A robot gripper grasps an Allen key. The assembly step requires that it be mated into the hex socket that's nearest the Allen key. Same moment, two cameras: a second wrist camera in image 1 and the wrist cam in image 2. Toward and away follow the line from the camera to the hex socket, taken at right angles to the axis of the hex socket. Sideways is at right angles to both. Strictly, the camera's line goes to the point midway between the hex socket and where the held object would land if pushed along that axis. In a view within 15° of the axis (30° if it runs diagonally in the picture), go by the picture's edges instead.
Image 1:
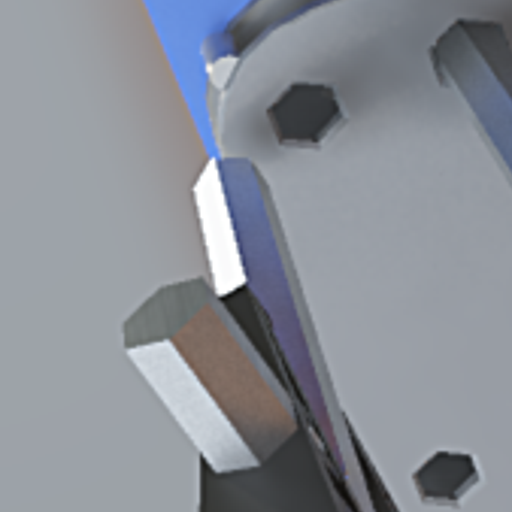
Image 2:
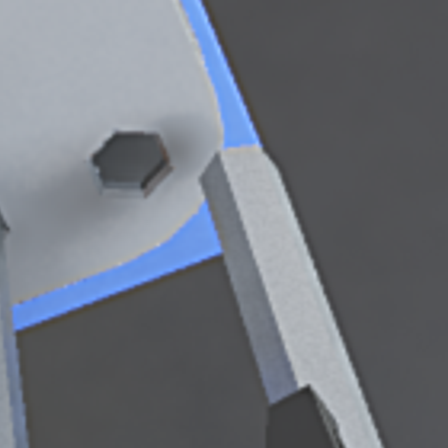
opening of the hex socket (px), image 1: [308, 115]
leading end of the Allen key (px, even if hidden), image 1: [231, 184]
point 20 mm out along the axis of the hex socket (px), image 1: [338, 186]
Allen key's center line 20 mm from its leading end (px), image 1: [250, 253]
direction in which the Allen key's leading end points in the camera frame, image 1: [0.06, -0.35, 0.94]
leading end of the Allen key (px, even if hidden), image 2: [236, 171]
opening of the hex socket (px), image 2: [129, 165]
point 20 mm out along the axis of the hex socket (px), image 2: [151, 258]
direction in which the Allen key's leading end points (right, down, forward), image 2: [-0.09, -0.60, 0.80]
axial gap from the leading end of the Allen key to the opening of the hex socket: 10 mm
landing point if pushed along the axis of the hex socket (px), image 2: [222, 126]
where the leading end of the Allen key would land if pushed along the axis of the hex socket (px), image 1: [220, 149]

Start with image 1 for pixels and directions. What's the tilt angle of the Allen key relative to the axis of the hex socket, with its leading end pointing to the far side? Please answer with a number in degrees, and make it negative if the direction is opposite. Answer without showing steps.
5

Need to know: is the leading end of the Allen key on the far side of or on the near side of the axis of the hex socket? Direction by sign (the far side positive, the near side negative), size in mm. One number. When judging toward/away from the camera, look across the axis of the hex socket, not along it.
1

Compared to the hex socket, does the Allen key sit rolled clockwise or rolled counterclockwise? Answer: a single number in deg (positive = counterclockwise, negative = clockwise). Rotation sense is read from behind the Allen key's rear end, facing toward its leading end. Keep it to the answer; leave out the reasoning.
12

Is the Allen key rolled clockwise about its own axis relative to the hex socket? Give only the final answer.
no

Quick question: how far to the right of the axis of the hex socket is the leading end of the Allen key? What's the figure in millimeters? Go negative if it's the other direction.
-12

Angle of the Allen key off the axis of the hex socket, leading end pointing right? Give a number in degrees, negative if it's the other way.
0
